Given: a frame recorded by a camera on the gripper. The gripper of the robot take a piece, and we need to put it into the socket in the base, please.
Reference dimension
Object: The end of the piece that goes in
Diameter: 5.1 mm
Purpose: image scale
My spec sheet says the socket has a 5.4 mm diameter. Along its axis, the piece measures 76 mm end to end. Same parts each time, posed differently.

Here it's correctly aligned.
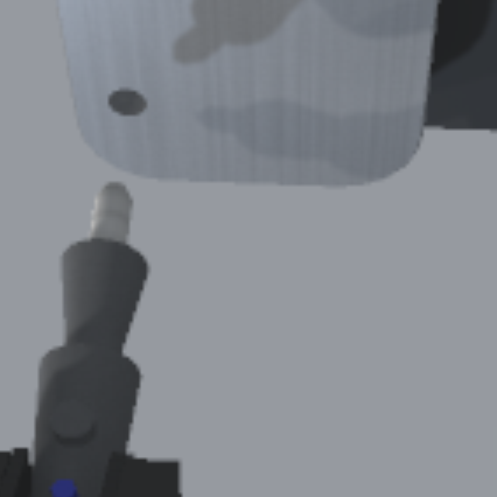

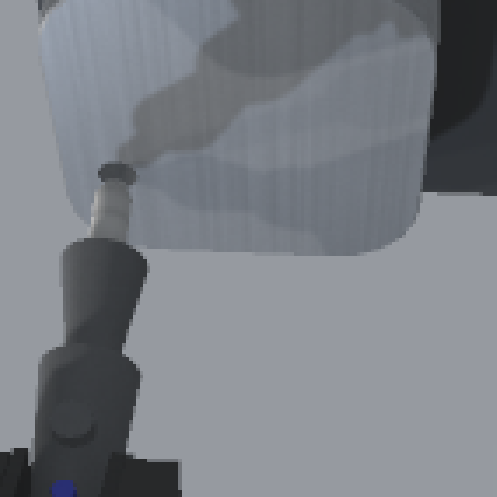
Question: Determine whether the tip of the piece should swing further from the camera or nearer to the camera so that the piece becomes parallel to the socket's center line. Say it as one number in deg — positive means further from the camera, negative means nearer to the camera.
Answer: 0

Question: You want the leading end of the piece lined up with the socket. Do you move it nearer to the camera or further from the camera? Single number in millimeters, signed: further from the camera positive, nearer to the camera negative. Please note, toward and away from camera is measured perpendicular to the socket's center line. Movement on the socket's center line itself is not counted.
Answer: 1

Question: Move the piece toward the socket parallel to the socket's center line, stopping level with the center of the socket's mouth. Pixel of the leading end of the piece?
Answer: [117, 169]

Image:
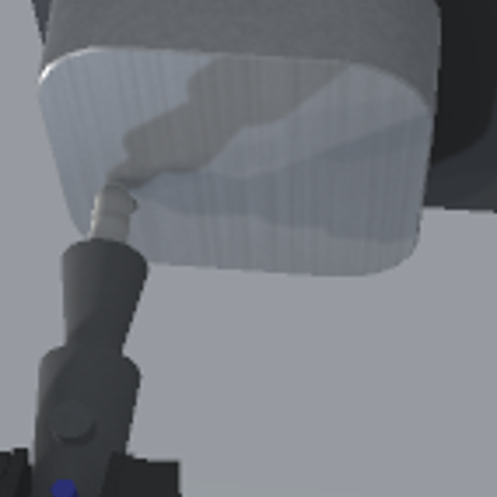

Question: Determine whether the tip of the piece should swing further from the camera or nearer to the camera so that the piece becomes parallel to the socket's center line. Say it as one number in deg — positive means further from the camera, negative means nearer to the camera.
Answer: -8

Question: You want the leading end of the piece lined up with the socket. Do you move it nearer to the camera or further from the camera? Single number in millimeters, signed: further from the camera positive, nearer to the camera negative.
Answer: 4

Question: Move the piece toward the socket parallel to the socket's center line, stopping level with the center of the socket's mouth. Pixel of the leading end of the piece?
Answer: [115, 186]

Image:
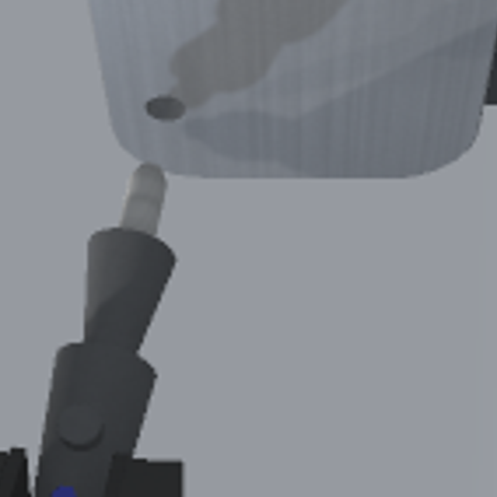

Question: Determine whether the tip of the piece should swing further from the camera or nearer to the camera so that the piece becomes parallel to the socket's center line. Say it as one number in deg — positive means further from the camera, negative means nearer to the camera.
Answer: 1

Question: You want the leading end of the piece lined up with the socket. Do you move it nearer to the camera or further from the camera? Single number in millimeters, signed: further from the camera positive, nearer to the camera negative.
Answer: -3

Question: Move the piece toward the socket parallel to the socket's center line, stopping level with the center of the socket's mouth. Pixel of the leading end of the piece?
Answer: [154, 122]

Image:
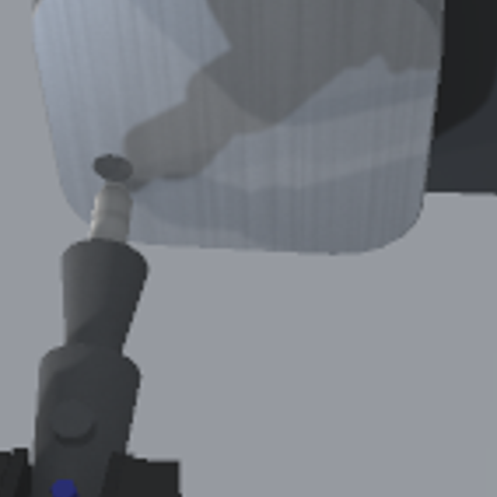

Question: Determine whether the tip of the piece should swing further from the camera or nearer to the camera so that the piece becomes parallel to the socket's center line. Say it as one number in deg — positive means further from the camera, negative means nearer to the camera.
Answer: 0

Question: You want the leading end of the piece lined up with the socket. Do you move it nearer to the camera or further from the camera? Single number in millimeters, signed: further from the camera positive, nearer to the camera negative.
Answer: -4

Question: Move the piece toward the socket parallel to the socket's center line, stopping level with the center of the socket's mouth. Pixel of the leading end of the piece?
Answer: [115, 187]

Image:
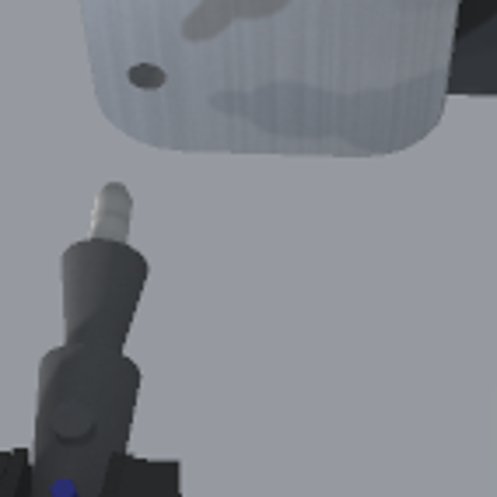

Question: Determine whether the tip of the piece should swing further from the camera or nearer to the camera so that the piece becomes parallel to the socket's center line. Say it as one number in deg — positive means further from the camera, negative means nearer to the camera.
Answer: -3

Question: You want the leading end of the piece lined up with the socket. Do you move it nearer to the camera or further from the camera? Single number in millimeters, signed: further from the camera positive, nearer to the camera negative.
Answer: -3

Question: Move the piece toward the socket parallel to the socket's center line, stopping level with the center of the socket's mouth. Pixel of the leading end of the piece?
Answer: [128, 86]

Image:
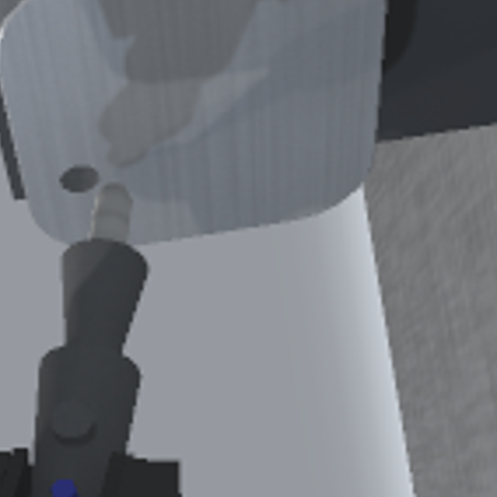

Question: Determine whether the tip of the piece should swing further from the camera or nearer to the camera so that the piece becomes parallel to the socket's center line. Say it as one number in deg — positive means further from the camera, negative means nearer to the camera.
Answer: 1

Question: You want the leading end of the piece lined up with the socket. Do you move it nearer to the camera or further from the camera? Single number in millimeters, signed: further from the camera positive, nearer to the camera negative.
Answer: 1

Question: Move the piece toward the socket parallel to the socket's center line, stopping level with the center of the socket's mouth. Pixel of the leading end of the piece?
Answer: [112, 171]

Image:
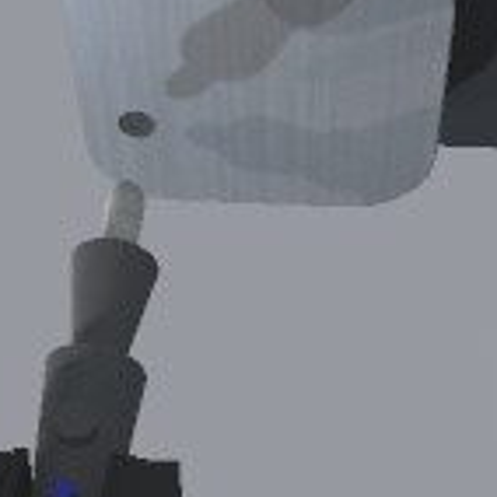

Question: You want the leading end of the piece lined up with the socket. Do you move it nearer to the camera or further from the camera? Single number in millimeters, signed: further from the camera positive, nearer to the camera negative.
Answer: 0

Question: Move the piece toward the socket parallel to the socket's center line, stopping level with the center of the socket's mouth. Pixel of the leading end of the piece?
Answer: [137, 124]
